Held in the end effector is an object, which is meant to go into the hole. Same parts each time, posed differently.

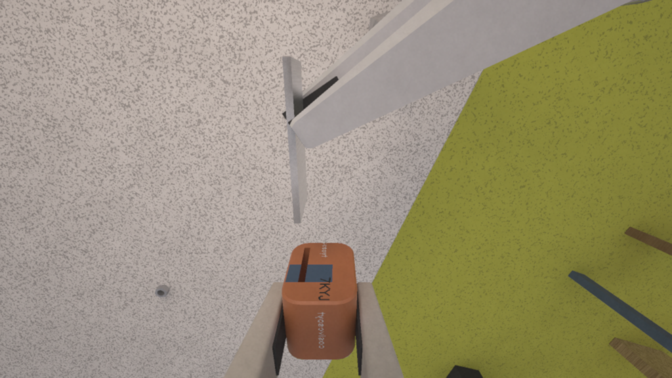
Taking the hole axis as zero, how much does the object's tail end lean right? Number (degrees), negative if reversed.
0
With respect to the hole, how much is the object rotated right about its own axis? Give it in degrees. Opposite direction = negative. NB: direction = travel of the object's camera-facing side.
0
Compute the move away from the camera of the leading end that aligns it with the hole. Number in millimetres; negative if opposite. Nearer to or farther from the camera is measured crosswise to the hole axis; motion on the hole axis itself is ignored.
0
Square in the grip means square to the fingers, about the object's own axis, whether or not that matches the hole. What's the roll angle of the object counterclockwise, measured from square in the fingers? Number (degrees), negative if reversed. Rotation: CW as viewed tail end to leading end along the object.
-15

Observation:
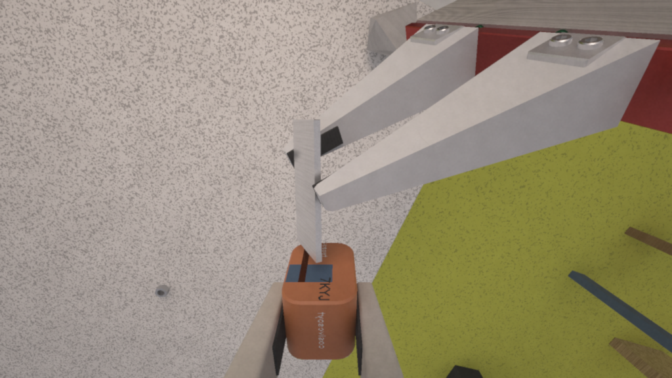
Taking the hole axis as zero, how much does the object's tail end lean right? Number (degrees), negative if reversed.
1
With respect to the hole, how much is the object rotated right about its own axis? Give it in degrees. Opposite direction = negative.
27
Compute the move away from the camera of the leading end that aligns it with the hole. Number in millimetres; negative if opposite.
0
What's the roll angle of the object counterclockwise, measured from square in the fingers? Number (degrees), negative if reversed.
-2

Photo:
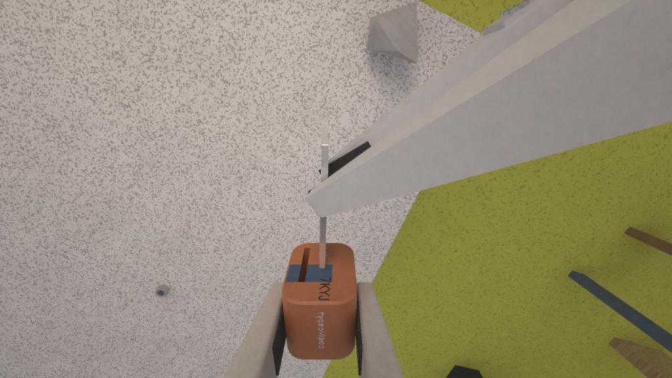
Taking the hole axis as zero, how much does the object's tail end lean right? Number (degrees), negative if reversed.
2
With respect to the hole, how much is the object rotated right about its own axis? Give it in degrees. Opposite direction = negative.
3
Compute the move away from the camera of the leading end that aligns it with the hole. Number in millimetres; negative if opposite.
-6
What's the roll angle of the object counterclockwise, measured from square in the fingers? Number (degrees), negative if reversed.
8

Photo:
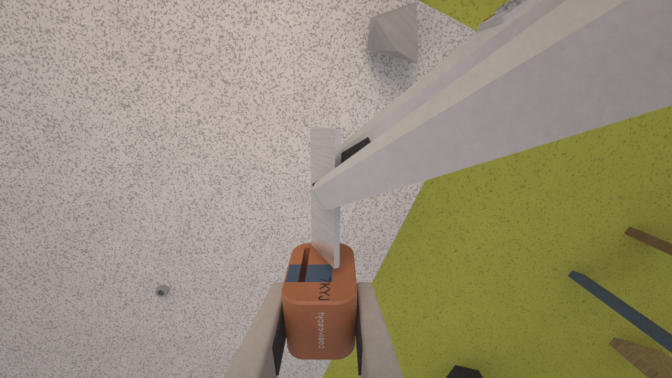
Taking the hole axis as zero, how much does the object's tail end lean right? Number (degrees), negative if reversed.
2
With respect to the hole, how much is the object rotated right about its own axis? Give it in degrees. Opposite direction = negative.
28
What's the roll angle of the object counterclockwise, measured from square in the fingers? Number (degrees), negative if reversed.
28
